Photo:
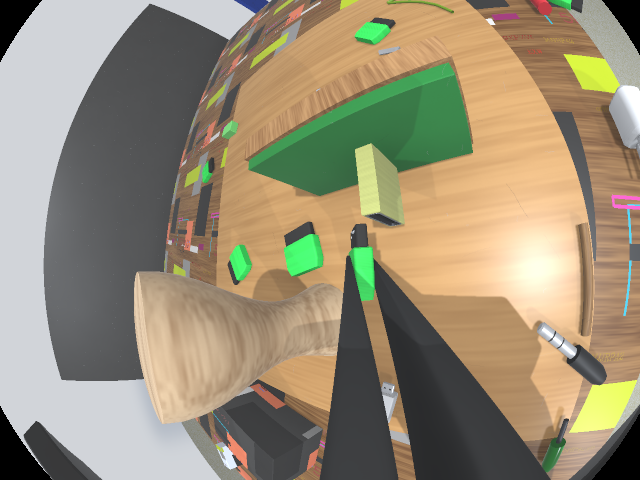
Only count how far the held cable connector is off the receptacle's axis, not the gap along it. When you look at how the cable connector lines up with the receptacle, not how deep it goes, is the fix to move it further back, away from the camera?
No

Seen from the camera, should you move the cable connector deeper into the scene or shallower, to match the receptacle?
Shallower

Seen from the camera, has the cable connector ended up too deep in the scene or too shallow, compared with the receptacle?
Too deep

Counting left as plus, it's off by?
14.9 mm

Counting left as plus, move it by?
-14.9 mm

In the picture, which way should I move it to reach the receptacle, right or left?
right

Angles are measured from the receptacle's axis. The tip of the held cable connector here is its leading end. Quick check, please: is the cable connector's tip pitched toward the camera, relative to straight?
Yes
